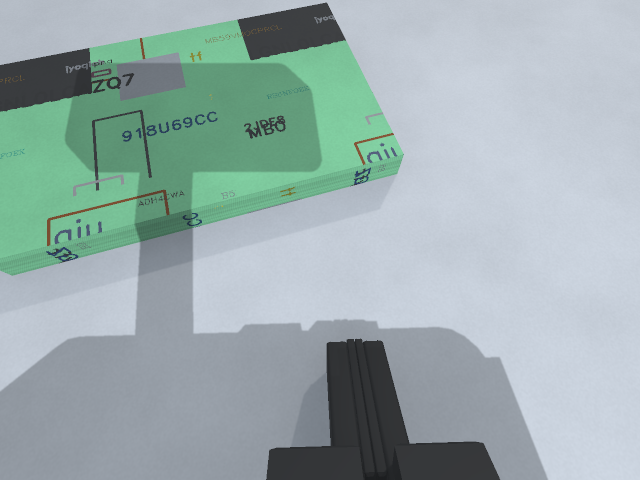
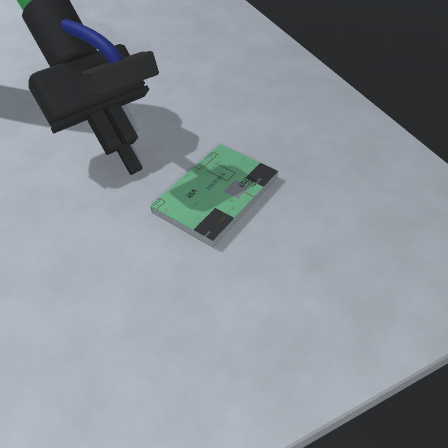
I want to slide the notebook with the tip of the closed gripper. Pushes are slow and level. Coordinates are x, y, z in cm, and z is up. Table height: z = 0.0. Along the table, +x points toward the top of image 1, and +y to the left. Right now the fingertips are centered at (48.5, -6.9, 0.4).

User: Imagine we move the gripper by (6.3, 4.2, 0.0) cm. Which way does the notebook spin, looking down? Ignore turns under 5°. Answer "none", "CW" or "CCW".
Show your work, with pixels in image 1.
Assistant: The push goes from (353, 352) to (222, 160).
In image 1, it goes mostly up.
The center of mass is at (193, 118).
The push's line passes through the center of mass.
Pushing up, through the center of mass, slides it with almost no turn.
Answer: none

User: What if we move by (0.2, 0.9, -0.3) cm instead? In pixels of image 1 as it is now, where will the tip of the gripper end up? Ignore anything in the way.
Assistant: (320, 344)

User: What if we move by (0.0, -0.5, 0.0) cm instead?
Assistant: (372, 352)

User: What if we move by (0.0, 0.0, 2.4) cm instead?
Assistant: (364, 337)

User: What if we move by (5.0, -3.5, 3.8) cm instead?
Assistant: (510, 106)

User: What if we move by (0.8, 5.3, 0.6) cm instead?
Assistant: (151, 317)
